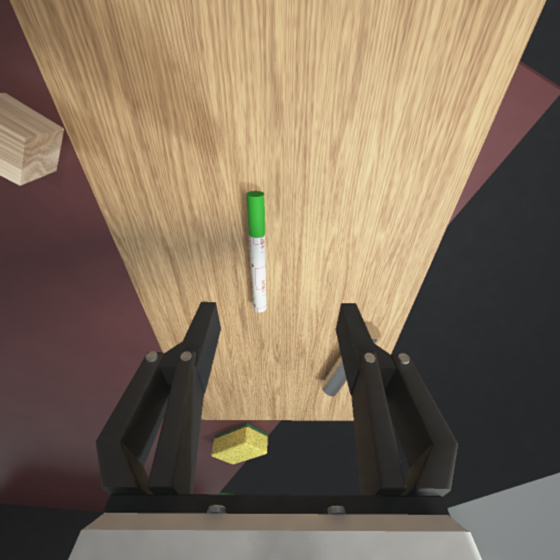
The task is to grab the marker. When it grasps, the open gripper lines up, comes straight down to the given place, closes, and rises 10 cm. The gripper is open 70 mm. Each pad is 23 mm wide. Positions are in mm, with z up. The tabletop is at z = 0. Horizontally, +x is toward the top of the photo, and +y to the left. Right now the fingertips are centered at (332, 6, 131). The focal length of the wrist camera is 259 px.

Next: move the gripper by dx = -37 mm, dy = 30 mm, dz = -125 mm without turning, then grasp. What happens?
It's held firmly, and lifts cleanly.

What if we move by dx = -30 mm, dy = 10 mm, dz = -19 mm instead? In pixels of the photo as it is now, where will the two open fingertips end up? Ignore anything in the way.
(215, 325) and (313, 326)

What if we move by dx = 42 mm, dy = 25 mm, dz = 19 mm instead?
(137, 279) and (300, 280)

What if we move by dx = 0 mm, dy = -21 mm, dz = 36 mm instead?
(248, 371) and (395, 372)

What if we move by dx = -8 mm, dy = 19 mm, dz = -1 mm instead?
(189, 324) and (305, 325)

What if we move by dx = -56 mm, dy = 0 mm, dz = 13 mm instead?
(227, 388) and (330, 388)

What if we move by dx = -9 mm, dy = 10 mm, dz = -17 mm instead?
(209, 307) and (316, 308)

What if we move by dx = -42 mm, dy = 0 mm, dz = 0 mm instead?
(227, 359) and (329, 359)

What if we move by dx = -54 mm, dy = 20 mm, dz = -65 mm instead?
(218, 306) and (295, 307)
